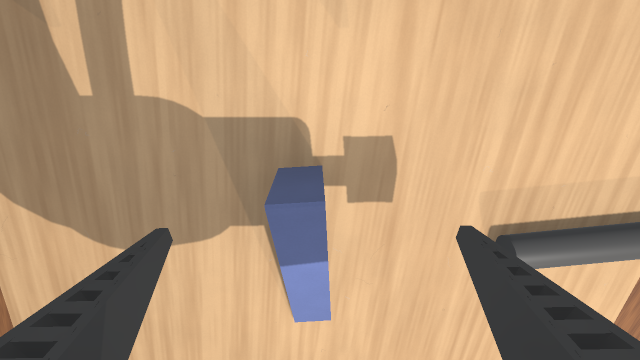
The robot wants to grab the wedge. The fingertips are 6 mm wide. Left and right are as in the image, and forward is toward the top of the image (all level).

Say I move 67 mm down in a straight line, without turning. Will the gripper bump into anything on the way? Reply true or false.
true
